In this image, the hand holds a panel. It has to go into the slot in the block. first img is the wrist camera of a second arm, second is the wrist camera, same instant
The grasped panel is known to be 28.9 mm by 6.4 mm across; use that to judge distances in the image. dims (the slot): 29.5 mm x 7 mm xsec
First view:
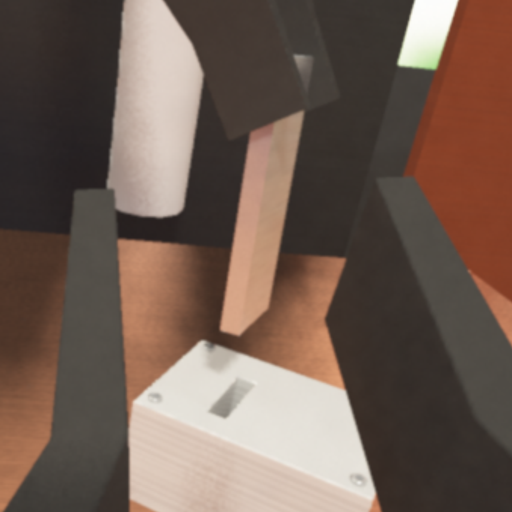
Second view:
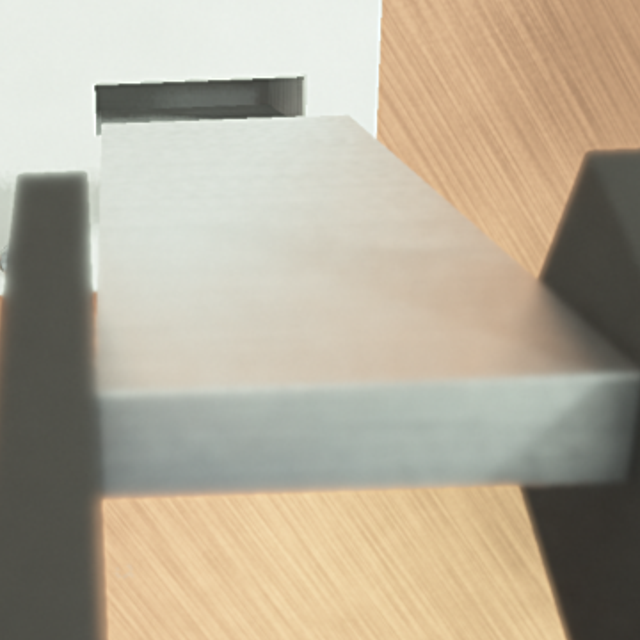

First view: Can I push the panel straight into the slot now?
No. Tilt the panel's tail end 3° right and 2° closer to the camera, pivoting on its leading end. Move the panel 1.5 mm right. Then push it straight in.
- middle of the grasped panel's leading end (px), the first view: (245, 319)
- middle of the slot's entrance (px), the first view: (232, 396)
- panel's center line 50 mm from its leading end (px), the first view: (270, 171)
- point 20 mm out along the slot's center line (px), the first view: (243, 347)
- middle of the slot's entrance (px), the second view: (199, 106)
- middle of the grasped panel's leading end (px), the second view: (224, 146)
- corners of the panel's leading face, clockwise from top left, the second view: (101, 123), (348, 114), (346, 168), (103, 177)
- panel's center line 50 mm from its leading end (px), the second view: (282, 265)
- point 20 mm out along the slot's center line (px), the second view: (214, 123)
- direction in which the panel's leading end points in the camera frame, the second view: [0.00, -0.39, 0.92]
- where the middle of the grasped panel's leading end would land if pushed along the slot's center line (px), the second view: (200, 117)
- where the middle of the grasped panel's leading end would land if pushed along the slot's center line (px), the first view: (228, 395)
